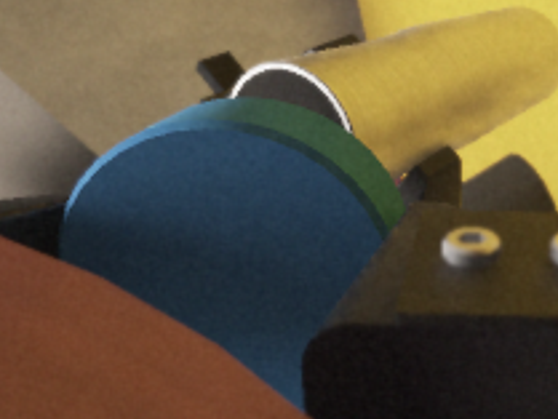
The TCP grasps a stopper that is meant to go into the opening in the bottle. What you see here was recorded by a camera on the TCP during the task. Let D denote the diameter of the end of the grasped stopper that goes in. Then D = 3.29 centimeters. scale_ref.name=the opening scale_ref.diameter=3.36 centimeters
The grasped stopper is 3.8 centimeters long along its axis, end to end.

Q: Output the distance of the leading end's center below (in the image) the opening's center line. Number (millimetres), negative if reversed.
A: +9.0
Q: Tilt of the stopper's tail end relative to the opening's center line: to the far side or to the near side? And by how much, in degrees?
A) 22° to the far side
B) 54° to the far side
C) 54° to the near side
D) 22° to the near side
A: D
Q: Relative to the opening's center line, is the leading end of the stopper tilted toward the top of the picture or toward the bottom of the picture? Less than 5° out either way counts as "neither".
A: up
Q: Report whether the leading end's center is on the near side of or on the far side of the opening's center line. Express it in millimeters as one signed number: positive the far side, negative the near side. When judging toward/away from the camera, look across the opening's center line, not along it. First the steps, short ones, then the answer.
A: Leading end at [307, 183], opening at [287, 144]
Gap along the axis ≈ 12.8 mm
Pushed straight in, it lands at [349, 164]
Its miss has a component of 47.6 px to the near side
Scale that way ≈ 3.51 px/mm
Offset = 47.6 / 3.51 = 13.6 mm
Answer: -13.6
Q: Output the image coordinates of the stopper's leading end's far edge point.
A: [253, 211]
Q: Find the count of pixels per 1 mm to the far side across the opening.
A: 3.4
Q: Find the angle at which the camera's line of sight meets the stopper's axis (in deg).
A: 27
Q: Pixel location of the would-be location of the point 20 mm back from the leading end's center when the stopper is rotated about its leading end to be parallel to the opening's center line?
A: [224, 223]
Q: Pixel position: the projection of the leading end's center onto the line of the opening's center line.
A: [243, 161]
